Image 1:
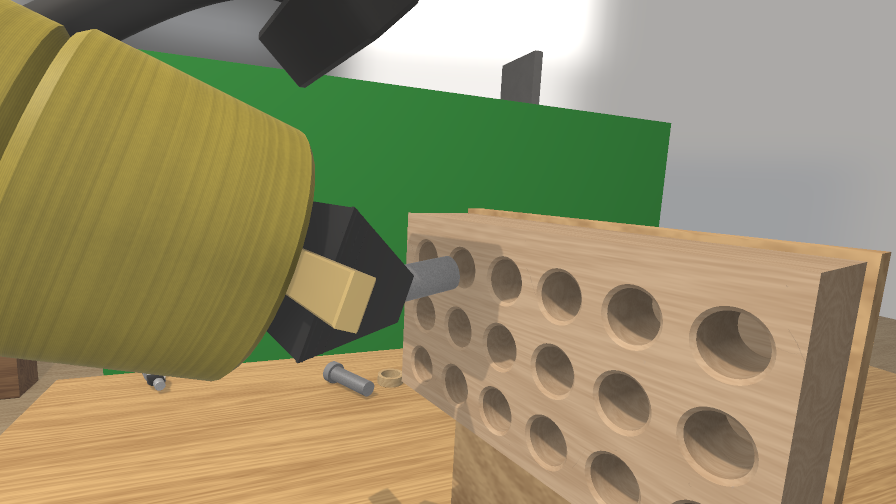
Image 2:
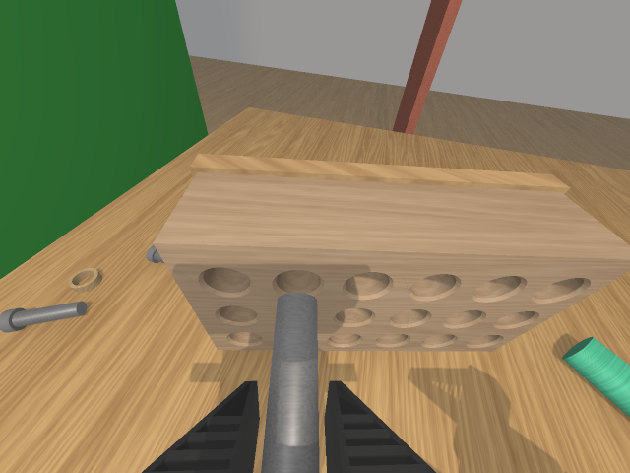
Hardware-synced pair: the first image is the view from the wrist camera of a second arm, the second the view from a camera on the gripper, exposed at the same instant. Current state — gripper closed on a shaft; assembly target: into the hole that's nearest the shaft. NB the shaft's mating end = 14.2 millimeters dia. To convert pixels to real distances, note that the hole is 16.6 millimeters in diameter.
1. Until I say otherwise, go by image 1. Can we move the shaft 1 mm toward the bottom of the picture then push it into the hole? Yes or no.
No. That move goes the wrong way. Swing the shaft's back end 6.5° toward the top of the picture, pivoting on its tip. Move the shaft 1 mm toward the top of the picture. Then slide it straight in.
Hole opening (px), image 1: (460, 269)
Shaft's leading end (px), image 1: (449, 272)
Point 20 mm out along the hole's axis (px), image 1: (421, 272)
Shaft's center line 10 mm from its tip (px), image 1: (429, 277)
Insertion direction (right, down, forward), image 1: [0.80, -0.04, 0.60]
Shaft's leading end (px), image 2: (297, 301)
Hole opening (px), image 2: (298, 285)
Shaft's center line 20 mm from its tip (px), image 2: (294, 364)
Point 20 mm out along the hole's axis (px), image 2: (296, 340)
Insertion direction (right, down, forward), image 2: [-0.02, -0.71, 0.70]
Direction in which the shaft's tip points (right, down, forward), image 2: [-0.01, -0.79, 0.61]
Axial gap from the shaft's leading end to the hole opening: 6 mm
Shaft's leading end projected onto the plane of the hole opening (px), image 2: (297, 286)
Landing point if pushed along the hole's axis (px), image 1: (460, 271)
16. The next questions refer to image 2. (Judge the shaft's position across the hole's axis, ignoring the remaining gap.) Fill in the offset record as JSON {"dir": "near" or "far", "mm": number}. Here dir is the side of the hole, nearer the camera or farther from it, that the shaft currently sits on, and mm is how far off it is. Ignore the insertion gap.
{"dir": "far", "mm": 1}
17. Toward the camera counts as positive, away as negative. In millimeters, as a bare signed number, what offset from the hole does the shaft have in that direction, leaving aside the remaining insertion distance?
-1
